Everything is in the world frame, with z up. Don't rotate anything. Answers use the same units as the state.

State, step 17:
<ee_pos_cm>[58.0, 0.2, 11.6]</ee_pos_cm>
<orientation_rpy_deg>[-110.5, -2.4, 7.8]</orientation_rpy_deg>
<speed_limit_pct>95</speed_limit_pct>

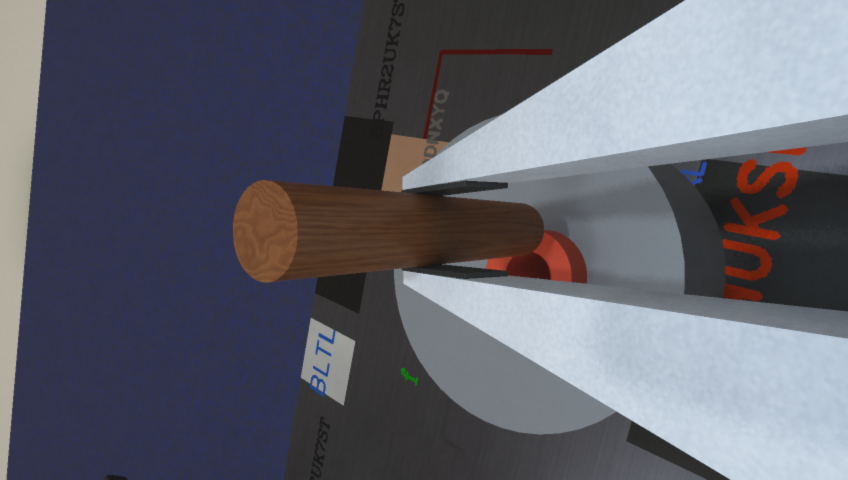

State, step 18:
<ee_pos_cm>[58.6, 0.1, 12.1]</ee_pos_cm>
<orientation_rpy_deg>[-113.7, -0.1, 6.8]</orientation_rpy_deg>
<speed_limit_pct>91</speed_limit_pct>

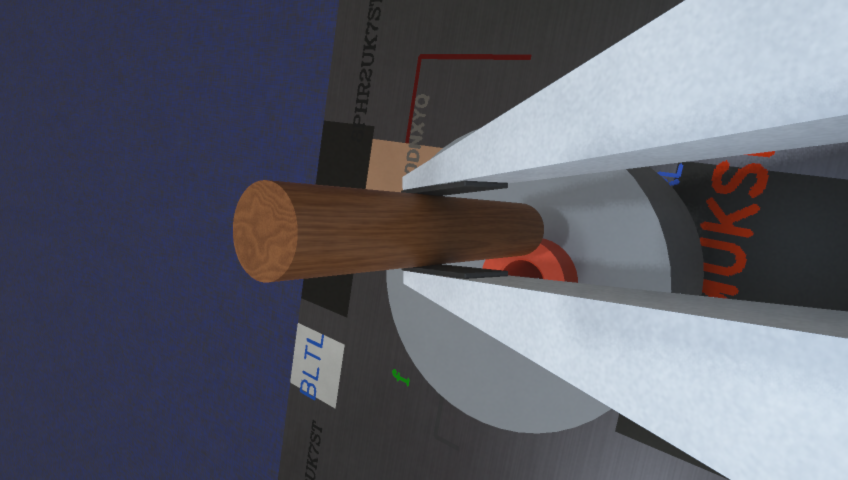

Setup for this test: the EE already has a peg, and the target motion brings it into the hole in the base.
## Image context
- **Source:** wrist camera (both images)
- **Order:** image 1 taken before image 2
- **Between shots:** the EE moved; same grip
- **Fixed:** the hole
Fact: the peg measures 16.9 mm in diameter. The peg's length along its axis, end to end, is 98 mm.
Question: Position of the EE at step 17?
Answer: [58.0, 0.2, 11.6]

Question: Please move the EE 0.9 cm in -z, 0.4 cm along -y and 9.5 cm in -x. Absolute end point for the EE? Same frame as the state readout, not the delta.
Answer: [49.1, -0.3, 11.2]
